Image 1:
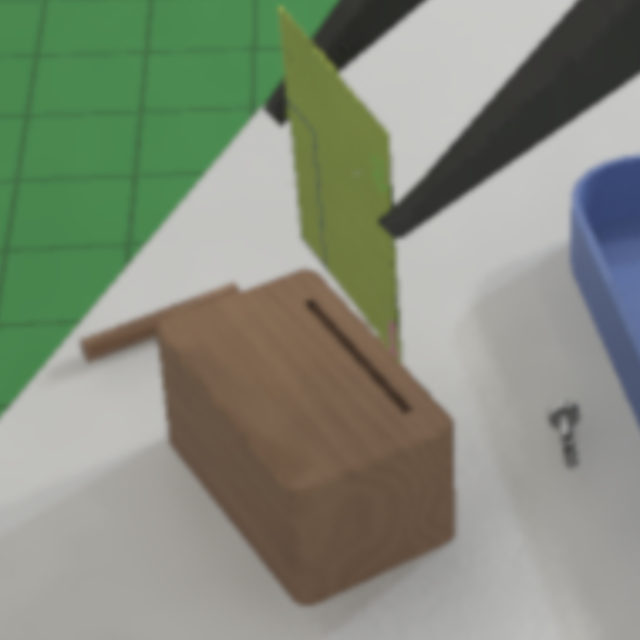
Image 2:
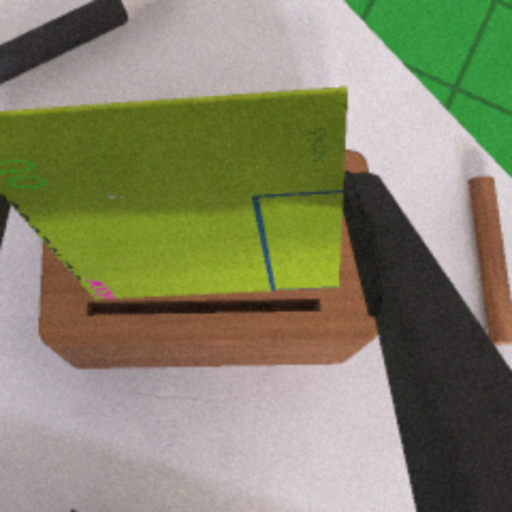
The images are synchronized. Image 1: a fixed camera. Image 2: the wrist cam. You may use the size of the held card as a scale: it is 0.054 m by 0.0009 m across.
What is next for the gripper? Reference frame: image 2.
Tilt the held card's upper end 7.5° to the right and 4.7° toward the bottom of the picture, pivoting on its tip. Move the held card 2 mm to the left. Then guide it straight in.
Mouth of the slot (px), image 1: [357, 354]
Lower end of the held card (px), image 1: [350, 299]
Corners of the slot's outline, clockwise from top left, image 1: [302, 302], [312, 298], [414, 409], [403, 414]
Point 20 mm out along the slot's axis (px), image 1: [354, 298]
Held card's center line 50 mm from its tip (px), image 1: [340, 170]
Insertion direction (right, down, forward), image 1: [-0.10, 0.81, 0.58]
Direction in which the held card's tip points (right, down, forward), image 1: [-0.12, 0.71, 0.70]
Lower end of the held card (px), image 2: [215, 291]
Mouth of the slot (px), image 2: [204, 306]
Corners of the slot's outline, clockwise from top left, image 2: [87, 302], [320, 298], [320, 311], [86, 315]
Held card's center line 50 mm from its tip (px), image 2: [180, 207]
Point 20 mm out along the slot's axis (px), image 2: [204, 289]
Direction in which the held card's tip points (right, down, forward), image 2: [0.11, 0.41, 0.90]
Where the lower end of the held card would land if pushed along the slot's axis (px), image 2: [214, 307]
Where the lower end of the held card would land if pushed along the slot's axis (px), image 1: [353, 349]

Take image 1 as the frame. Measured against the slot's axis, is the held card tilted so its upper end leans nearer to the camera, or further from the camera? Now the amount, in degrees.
Nearer, 8.8°

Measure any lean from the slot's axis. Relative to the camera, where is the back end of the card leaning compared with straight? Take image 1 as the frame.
Toward the camera

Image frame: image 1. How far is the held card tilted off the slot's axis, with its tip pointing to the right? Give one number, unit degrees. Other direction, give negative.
1.0
